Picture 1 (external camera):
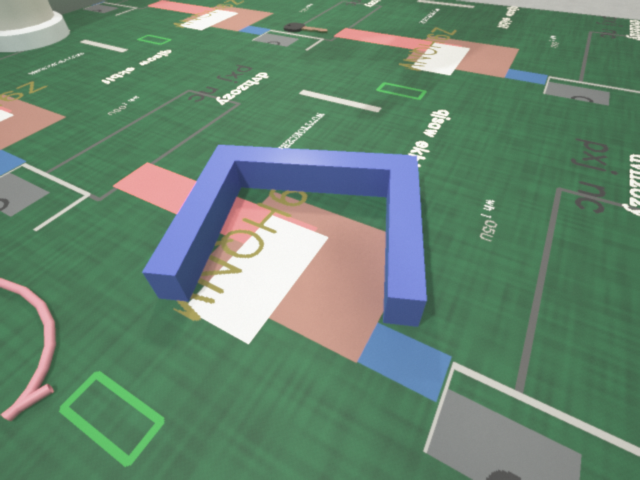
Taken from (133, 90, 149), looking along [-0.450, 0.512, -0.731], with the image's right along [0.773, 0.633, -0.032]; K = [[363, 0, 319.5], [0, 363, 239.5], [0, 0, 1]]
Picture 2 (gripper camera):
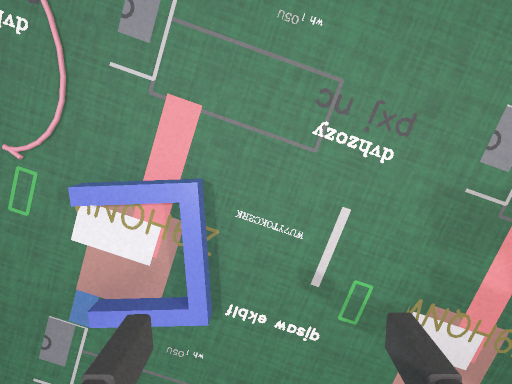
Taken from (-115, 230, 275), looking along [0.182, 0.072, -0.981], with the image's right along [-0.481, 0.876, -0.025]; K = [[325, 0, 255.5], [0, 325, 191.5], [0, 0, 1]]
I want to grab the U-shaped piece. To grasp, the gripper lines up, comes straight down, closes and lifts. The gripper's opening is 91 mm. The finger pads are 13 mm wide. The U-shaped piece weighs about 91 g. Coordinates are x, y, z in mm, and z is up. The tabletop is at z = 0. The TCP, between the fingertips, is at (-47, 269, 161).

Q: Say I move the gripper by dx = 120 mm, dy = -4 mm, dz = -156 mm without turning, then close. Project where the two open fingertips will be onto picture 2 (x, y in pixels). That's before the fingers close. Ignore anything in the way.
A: (150, 327) and (248, 327)

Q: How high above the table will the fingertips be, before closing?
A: 5 mm

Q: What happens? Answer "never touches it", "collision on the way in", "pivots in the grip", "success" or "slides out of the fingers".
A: never touches it

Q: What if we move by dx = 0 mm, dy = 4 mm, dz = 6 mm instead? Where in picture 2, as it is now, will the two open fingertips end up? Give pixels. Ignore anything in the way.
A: (156, 346) and (400, 345)

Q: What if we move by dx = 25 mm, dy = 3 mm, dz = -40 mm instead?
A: (163, 324) and (336, 323)

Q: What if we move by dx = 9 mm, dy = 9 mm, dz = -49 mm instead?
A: (191, 297) and (358, 296)

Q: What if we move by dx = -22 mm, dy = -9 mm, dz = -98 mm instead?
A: (203, 212) and (338, 210)

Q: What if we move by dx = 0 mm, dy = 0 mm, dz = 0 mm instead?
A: (151, 331) and (384, 330)

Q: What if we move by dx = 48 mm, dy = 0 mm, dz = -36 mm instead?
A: (137, 359) and (309, 359)

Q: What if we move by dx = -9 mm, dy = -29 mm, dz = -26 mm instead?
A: (122, 254) and (320, 252)
